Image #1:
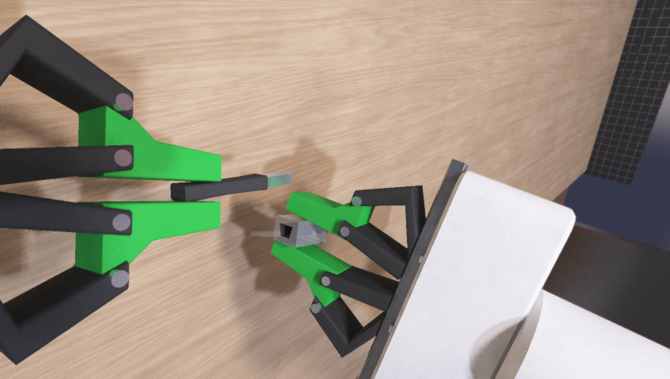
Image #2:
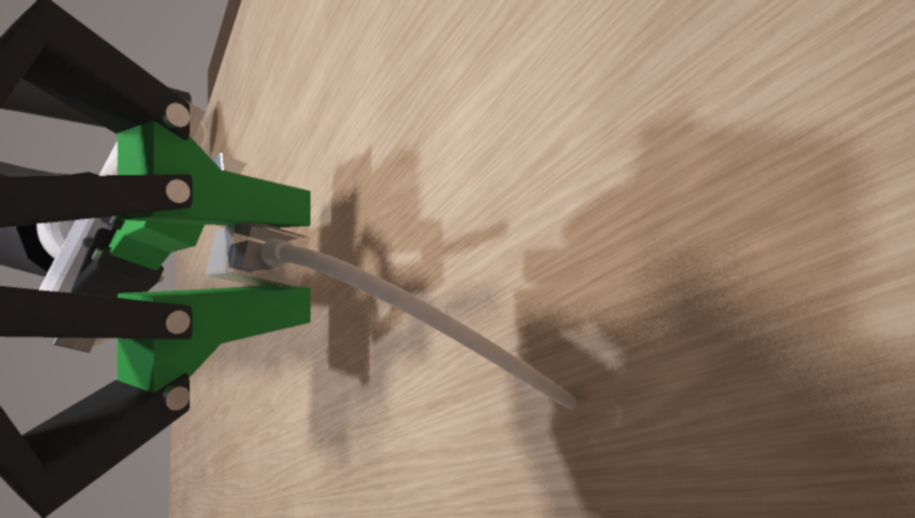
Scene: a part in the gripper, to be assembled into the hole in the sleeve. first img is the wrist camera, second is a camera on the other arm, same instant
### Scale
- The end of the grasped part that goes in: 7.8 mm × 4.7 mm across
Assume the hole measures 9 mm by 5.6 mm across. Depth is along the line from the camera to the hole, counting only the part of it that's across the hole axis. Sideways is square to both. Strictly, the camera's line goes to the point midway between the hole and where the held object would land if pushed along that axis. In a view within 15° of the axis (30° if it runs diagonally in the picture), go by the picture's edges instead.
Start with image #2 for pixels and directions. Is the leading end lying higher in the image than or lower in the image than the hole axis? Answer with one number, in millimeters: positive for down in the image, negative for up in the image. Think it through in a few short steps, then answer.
Leading end at (232, 165), hole at (242, 259)
Gap along the axis ≈ 8.4 mm
Pushed straight in, it lands at (242, 159)
Its miss has a component of 92.7 px up in the image
Scale that way ≈ 3.76 px/mm
Offset = 92.7 / 3.76 = 24.7 mm
Answer: -24.7
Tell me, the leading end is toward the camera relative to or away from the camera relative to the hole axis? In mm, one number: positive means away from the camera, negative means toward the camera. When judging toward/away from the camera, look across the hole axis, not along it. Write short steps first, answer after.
Image #2: leading end at (232, 165), hole at (242, 259)
Image #1: leading end at (287, 177), hole at (285, 231)
Let g be the gap along the axis, d the offset away from image #2's camera, and s the offset downward in image #2
s ≈ -24.6 mm
In image #2 it looks -2.5 mm out along the axis: 0.3 g - 0.92 d - 0.27 s = -2.5
In image #1 it looks -3.1 mm out along the axis: 0.74 g + 0.36 d + 0.57 s = -3.1
Solving: g = 8.6 mm, d = 12.7 mm
Answer: +12.7
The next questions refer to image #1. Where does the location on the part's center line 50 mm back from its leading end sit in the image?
(187, 191)
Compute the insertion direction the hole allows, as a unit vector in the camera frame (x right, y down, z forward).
[0.65, 0.01, 0.76]
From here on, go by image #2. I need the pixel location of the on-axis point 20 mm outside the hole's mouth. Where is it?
(221, 262)
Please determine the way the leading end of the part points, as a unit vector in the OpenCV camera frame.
[0.72, -0.15, -0.67]
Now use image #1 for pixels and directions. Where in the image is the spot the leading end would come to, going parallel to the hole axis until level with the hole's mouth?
(300, 178)
